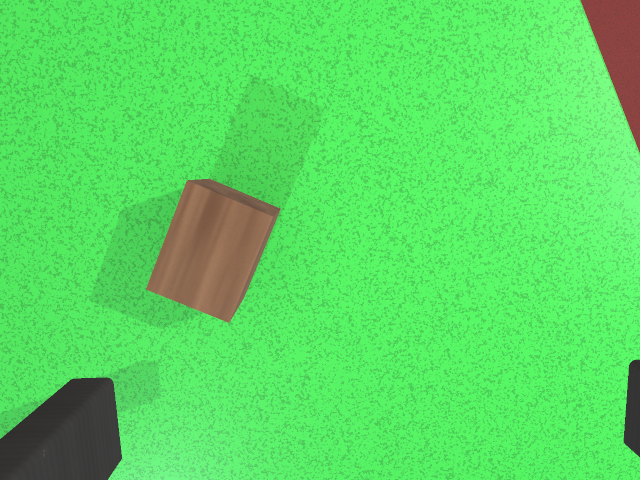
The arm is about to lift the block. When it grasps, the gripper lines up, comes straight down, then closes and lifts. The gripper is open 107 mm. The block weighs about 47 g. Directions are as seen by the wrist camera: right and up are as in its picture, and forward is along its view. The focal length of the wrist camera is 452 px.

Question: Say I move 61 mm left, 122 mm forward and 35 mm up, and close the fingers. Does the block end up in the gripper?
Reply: Yes.
